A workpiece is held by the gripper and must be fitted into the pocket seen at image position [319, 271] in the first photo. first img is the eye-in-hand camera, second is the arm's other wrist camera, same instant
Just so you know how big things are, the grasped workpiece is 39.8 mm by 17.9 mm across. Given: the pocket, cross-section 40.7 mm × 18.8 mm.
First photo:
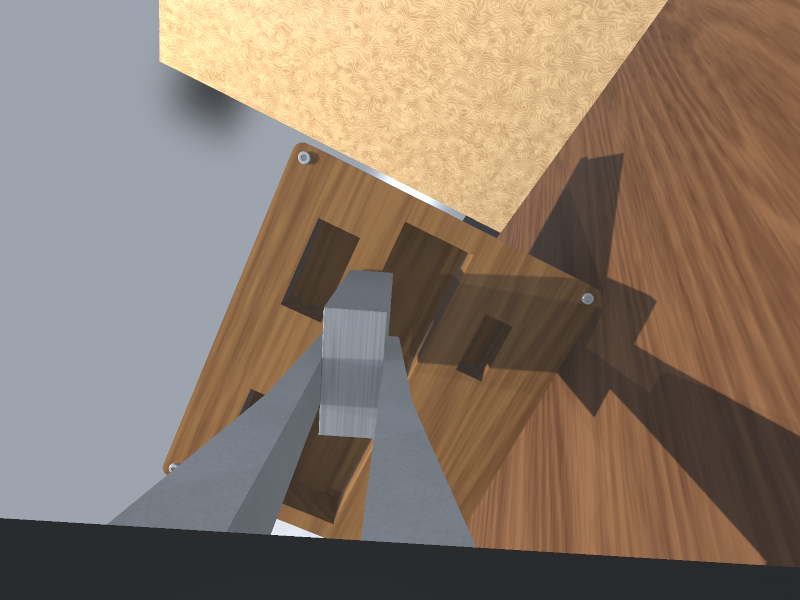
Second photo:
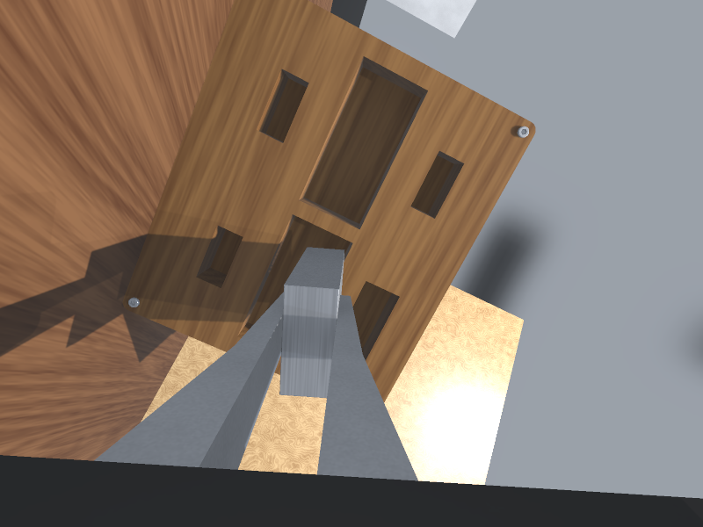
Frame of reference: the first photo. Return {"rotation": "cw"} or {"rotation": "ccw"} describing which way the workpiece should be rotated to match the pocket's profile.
{"rotation": "cw"}
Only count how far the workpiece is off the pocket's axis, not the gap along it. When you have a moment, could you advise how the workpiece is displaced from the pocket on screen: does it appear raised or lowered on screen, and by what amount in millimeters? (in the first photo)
Lowered, 19 mm
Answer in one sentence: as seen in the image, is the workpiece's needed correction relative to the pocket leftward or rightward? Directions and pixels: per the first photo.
Its needed correction is leftward.
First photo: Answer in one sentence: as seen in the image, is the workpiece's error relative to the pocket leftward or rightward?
Its error is rightward.
